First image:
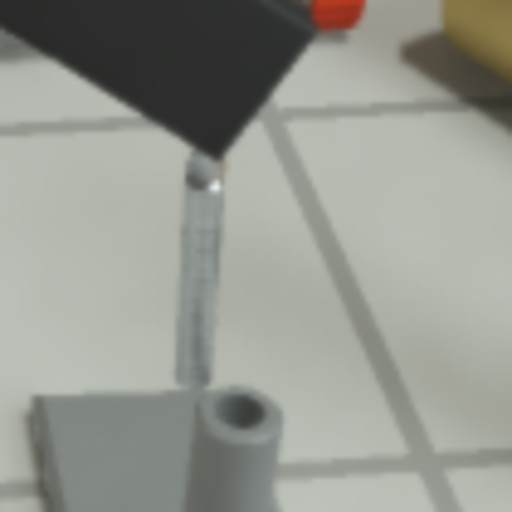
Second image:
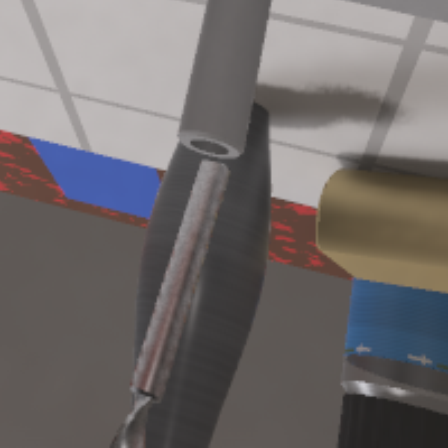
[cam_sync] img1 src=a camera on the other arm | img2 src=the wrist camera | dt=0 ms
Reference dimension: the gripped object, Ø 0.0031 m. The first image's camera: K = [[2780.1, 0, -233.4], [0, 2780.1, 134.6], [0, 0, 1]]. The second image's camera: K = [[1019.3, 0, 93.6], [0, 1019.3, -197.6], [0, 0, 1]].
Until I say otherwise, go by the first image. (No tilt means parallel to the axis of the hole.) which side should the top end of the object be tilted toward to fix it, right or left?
right
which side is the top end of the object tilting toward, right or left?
left
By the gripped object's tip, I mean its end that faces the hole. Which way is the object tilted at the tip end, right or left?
Right
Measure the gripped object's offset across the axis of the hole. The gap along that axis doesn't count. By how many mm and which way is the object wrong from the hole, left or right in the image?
4.1 mm left
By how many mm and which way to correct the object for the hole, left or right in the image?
4.1 mm right
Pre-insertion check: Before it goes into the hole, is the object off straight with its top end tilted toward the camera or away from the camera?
Its top end is tilted 7° toward the camera.
